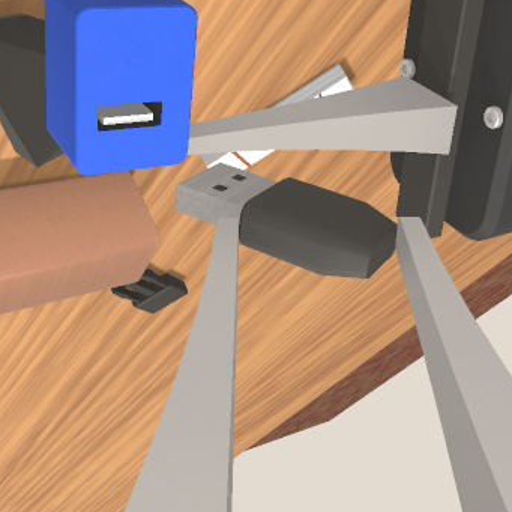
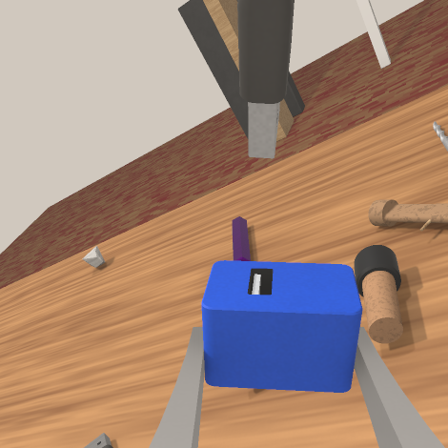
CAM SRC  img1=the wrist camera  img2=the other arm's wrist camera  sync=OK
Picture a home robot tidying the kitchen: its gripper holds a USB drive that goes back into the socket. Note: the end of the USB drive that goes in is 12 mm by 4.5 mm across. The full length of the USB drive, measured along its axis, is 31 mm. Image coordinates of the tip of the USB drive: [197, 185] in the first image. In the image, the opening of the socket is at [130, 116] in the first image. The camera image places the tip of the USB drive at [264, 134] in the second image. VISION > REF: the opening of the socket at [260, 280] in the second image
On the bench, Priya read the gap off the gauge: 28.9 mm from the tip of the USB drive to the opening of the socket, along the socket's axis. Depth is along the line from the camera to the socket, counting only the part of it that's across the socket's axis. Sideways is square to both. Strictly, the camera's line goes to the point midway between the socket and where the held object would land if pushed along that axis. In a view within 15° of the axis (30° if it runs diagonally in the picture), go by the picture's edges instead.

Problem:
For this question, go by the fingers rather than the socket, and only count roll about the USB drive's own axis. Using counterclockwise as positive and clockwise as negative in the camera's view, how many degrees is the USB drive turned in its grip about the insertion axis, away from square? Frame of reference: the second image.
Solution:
-13°
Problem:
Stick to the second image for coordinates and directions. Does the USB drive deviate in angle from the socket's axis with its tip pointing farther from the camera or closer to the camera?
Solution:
Farther
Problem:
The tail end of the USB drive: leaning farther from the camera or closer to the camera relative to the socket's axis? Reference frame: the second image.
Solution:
Closer
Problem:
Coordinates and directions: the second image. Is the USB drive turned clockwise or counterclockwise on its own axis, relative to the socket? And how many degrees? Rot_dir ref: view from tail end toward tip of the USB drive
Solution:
Clockwise, 2°
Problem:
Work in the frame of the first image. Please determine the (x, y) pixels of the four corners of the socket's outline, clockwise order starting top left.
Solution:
[97, 106], [162, 101], [161, 125], [97, 131]
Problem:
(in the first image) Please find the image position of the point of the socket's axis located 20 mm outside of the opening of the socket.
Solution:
[174, 161]
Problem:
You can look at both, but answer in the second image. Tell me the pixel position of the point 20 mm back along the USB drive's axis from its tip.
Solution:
[267, 20]
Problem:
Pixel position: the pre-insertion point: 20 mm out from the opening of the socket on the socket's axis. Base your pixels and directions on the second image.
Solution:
[263, 184]
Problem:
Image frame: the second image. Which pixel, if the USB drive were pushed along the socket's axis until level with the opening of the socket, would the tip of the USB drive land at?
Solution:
[260, 281]
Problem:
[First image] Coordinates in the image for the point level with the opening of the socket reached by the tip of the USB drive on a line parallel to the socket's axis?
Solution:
[130, 116]
